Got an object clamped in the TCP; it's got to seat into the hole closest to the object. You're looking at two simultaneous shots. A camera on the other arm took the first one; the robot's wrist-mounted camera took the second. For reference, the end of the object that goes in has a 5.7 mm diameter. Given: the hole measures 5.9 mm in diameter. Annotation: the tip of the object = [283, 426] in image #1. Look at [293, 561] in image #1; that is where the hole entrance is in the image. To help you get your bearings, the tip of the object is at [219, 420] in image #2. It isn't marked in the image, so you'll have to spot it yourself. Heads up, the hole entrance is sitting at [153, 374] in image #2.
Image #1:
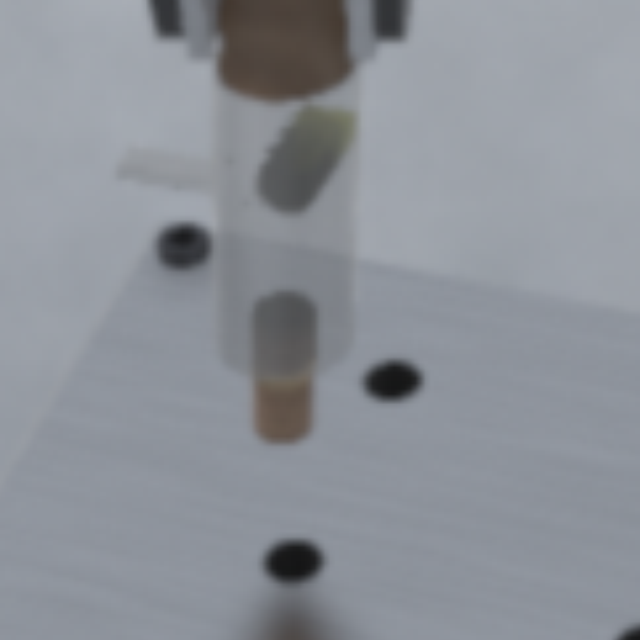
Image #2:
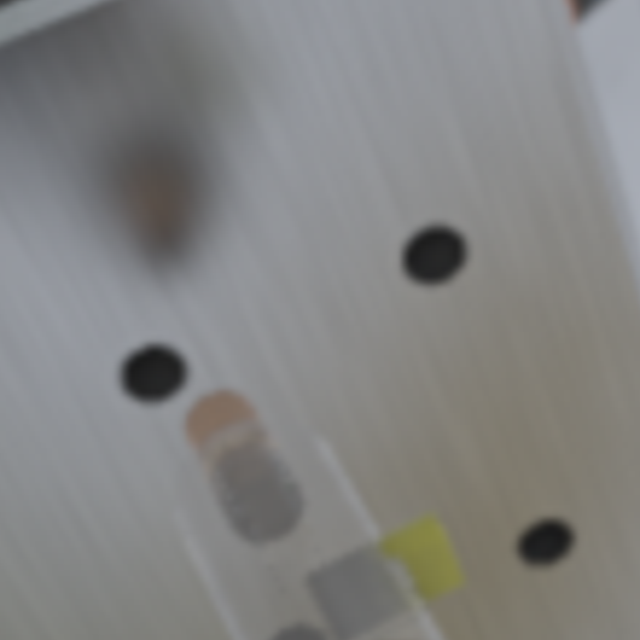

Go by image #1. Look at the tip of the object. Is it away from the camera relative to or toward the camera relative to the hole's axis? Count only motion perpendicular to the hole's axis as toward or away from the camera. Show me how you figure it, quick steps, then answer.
Image #1: tip at [283, 426], hole at [293, 561]
Image #2: tip at [219, 420], hole at [153, 374]
Let g be the gap along the axis, d the offset away from image #1's camera, and s the offset to the right in image #1
s ≈ -0.5 mm
In image #1 it looks 12.6 mm out along the axis: 0.67 g + 0.74 d = 12.6
In image #2 it looks 4.7 mm out along the axis: 0.55 g - 0.46 d + 0.7 s = 4.7
Solving: g = 13.3 mm, d = 5.0 mm
Answer: away
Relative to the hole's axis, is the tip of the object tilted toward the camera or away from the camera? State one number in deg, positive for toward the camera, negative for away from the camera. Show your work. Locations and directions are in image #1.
If it were straight, the object would be seen about 45° from end-on
It's seen about 50° from end-on
Its back end leans 50 - 45 = 5° away from the camera, so its tip points toward the camera
Answer: +5
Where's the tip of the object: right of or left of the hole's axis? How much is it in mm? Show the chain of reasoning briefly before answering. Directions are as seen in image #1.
Tip at [283, 426], hole at [293, 561]
Gap along the axis ≈ 13.3 mm
Pushed straight in, it lands at [286, 524]
Its miss has a component of 5.4 px left
Scale that way ≈ 10.64 px/mm
Offset = 5.4 / 10.64 = 0.5 mm
Answer: left, 0.5 mm
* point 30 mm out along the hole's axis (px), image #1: [286, 329]
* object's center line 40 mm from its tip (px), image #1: [286, 48]
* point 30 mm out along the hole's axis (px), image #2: [218, 594]
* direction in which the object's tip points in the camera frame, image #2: [-0.39, -0.58, 0.72]
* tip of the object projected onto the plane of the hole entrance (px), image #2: [190, 331]
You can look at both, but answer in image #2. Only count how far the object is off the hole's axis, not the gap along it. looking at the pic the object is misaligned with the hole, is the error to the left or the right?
to the right
